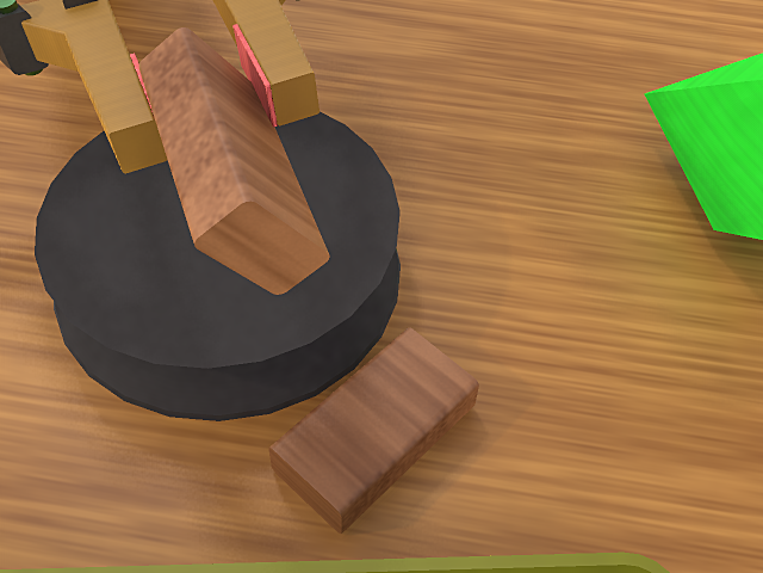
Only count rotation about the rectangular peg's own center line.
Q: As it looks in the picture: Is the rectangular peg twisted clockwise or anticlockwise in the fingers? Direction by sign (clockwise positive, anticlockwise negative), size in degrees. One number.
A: -31
